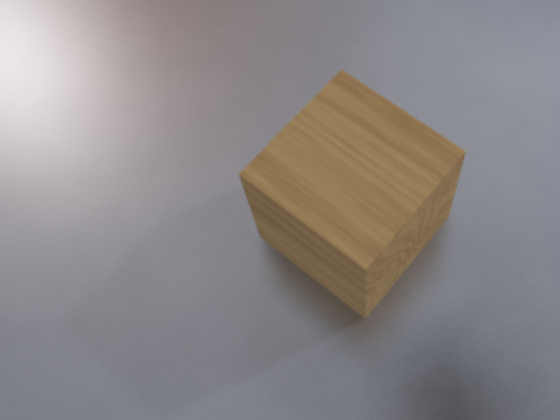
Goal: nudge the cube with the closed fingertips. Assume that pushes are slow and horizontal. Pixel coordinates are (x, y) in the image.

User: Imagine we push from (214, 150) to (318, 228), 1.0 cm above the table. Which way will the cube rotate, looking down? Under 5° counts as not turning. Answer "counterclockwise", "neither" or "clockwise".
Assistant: counterclockwise
